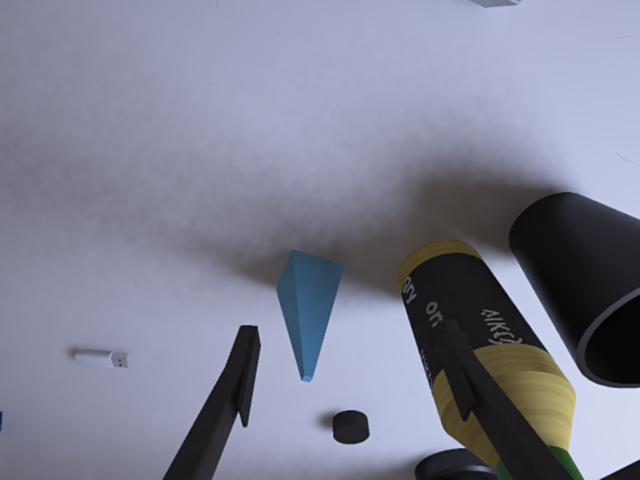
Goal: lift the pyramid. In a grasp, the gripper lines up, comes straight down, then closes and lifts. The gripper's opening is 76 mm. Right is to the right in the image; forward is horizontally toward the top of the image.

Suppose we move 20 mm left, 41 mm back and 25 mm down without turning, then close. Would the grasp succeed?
Yes.

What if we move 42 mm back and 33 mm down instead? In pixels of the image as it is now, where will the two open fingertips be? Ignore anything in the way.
[274, 341] and [404, 338]

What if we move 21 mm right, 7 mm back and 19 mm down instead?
[308, 315] and [462, 311]

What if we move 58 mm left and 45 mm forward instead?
[87, 250] and [297, 244]

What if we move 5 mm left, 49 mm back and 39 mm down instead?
[267, 342] and [392, 338]

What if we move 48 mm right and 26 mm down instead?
[362, 294] and [515, 290]

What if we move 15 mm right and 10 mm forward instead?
[293, 317] and [475, 312]

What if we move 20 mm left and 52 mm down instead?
[235, 264] and [371, 260]

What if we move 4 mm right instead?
[267, 335] and [443, 330]
